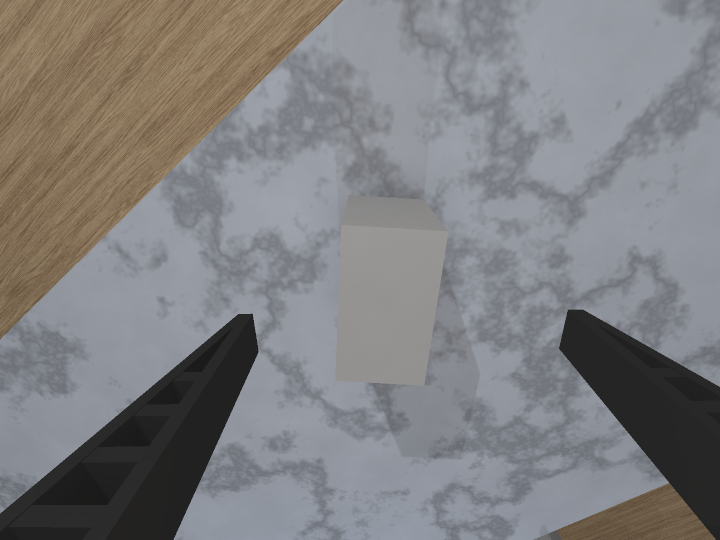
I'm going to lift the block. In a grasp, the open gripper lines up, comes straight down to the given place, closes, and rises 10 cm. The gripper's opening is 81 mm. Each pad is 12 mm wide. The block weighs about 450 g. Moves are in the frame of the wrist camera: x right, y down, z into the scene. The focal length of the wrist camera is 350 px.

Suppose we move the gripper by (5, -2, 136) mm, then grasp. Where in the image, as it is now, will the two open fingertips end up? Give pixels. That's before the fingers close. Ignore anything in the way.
(325, 292) and (450, 291)

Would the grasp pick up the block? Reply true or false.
true

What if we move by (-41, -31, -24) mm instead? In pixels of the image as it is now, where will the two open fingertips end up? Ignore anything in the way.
(9, 198) and (422, 189)

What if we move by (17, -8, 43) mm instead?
(332, 291) and (542, 288)

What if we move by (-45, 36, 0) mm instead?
(89, 469) and (392, 468)

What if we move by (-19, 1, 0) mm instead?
(183, 335) and (488, 332)

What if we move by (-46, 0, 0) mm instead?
(82, 333) and (386, 329)

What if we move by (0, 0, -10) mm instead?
(243, 340) and (587, 336)
